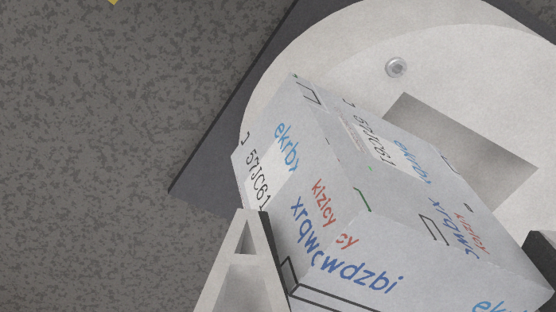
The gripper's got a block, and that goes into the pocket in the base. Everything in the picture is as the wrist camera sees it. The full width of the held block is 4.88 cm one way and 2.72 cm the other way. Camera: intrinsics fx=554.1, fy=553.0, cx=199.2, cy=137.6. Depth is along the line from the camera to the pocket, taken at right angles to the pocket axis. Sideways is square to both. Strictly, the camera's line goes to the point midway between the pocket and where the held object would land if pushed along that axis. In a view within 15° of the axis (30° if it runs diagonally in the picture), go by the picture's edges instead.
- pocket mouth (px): (438, 170)
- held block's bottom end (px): (335, 151)
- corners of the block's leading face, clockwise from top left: (290, 71), (437, 146), (373, 217), (230, 156)
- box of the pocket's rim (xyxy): [335, 91, 539, 236]
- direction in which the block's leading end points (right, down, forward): [-0.10, -0.54, 0.84]
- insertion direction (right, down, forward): [-0.05, -0.53, 0.85]
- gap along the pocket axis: 2.4 mm
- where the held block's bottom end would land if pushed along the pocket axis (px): (333, 146)
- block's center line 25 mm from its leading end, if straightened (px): (364, 212)

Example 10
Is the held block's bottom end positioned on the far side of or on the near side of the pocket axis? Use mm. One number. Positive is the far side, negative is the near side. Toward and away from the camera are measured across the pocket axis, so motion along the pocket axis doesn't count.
-24.5

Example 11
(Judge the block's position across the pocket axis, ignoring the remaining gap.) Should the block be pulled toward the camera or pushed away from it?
pushed

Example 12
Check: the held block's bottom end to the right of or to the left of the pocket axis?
left

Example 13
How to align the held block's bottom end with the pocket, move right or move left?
right

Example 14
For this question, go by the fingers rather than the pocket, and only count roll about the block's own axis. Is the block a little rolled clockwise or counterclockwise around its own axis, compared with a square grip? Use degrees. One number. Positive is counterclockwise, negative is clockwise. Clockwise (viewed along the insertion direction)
-23

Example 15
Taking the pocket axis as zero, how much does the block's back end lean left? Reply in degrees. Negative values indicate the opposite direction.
-2

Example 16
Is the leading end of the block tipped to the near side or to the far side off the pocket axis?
near side

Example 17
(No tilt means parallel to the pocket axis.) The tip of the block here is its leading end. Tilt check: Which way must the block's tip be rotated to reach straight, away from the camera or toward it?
The tip must be rotated 2° away from the camera.
